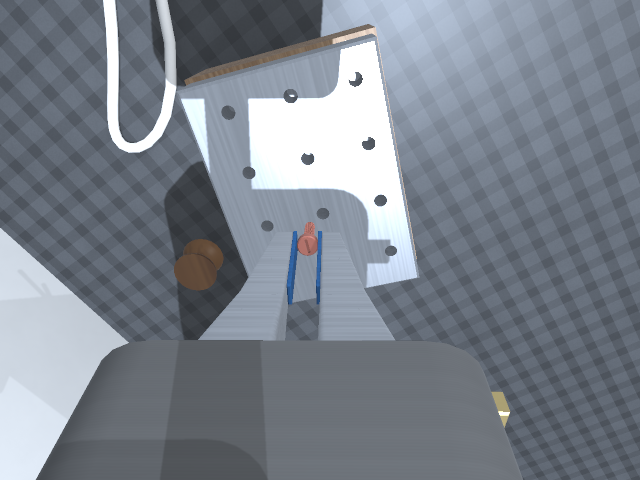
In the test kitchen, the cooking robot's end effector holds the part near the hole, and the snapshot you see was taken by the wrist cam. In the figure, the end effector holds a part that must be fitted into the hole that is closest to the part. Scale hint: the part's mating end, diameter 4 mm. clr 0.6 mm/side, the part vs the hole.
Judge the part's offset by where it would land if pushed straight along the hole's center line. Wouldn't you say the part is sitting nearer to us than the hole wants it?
No

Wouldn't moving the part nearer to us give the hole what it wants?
Yes

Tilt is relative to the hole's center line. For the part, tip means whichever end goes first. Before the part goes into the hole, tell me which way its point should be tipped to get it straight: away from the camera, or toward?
Toward

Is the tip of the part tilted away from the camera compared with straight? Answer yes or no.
yes

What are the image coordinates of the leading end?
(310, 226)

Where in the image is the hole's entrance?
(322, 213)

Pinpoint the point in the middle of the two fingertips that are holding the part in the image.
(307, 239)

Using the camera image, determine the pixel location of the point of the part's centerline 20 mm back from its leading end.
(307, 244)

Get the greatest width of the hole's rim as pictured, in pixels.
13 px

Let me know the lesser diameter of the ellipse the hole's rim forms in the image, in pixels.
11 px

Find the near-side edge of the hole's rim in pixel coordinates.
(323, 207)

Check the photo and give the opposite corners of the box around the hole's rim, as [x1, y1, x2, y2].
[316, 207, 329, 219]

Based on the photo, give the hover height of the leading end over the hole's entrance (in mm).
4 mm

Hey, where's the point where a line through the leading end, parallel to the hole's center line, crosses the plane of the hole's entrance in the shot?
(310, 221)
